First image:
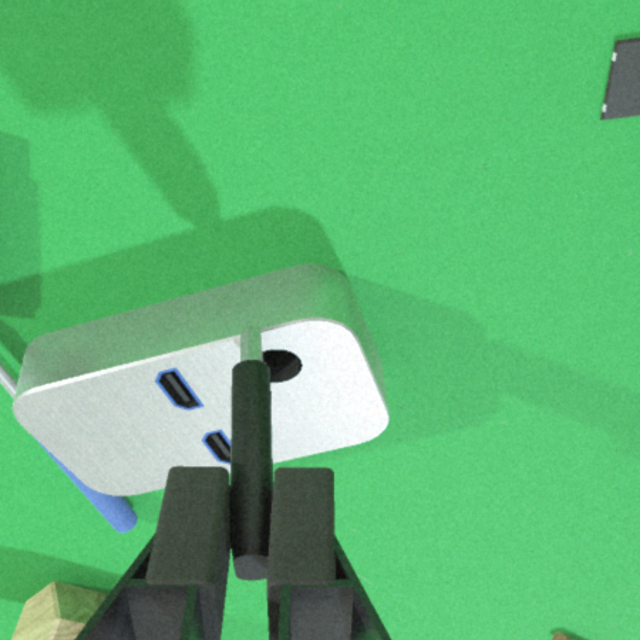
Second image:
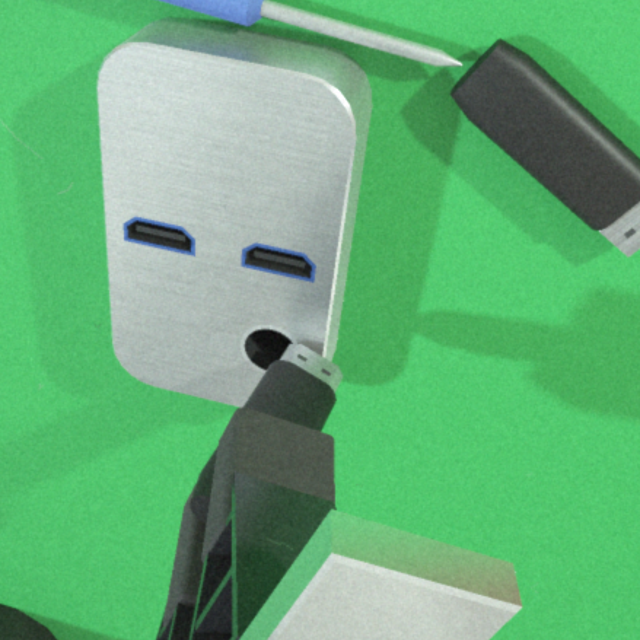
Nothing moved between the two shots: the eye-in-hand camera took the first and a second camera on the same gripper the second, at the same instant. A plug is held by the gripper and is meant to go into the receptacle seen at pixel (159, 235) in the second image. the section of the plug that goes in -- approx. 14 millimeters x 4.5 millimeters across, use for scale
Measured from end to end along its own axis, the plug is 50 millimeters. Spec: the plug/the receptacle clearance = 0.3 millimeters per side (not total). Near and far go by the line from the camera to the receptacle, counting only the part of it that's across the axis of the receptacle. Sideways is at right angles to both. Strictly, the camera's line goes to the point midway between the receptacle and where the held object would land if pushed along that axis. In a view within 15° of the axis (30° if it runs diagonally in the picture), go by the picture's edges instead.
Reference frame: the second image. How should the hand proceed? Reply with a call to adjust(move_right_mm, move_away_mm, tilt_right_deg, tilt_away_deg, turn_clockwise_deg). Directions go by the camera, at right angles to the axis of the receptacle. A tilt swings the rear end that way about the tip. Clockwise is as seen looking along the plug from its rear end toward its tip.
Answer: adjust(-43.5, -8.3, 6, 0, -18)
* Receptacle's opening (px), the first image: (221, 448)
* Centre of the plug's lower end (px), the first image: (251, 345)
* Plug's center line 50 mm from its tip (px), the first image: (252, 566)
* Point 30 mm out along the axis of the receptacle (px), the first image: (219, 554)
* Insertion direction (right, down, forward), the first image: [-0.08, -0.75, 0.66]
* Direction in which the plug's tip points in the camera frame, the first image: [-0.06, -0.82, 0.57]
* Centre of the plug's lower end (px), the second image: (316, 361)
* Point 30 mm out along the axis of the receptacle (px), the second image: (96, 313)
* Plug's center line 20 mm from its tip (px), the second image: (285, 415)
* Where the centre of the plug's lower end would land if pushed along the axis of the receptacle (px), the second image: (318, 355)
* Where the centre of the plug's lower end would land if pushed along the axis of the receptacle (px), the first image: (251, 338)
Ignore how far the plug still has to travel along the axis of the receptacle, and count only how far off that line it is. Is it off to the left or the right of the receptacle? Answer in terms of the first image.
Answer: right
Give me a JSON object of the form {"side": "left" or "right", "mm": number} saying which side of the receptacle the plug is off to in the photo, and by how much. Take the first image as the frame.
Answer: {"side": "right", "mm": 7.1}
